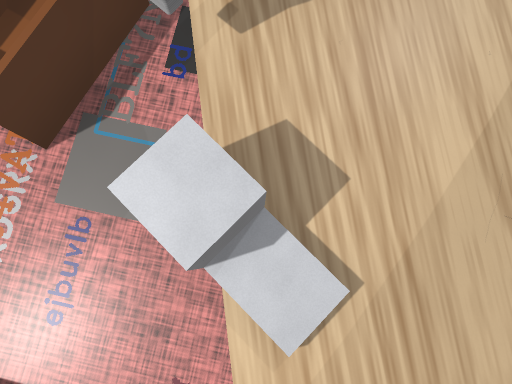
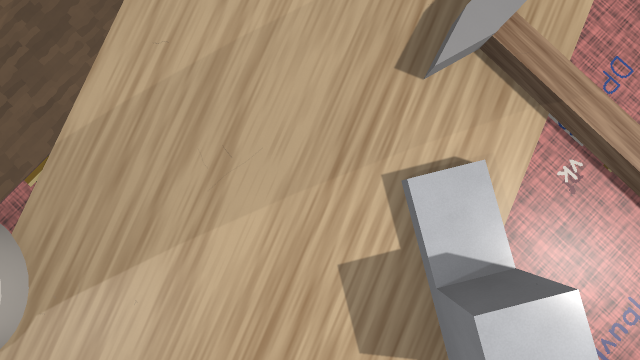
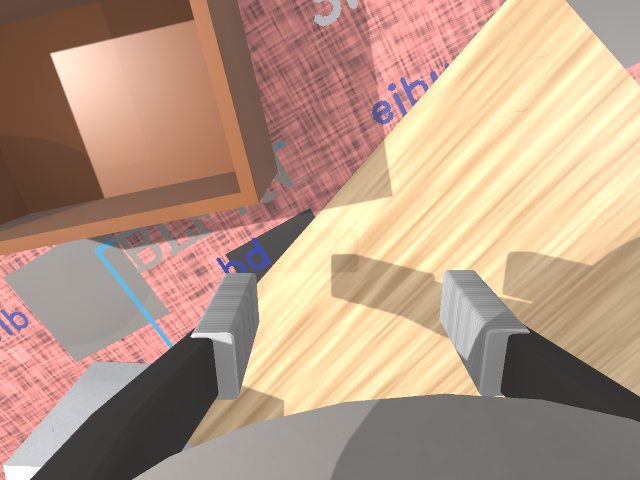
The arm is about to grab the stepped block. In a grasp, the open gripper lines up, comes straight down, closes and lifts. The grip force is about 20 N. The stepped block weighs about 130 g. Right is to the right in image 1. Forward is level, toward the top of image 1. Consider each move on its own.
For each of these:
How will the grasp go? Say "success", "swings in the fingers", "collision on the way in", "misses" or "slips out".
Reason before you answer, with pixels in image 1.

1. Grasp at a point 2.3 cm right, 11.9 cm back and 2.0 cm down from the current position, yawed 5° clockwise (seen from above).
Open fingertips: [214, 237] and [303, 153]
Their height above the table: 2.3 cm
Way in: a finger hits the stepped block at [184, 217].
Answer: collision on the way in

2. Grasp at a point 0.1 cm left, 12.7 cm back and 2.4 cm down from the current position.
Open fingertips: [168, 259] and [250, 168]
Their height above the table: 1.9 cm
Way in: clear.
The fingers overlap it by 4.0 cm from their tips.
Width at the pads: 4.3 cm
Once gripped, the pads press on it head-on.
Weight: about 130 g
Center of mass: [217, 220], 0.6 cm horizontally from the middle of where it's gripped
The pads can hold that.
Answer: success

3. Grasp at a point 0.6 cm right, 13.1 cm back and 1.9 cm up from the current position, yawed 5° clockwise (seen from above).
Open fingertips: [155, 263] and [272, 153]
Their height above the table: 6.2 cm
Way in: clear.
Between the pads: nothing. They close 0.4 cm short of it.
Answer: misses
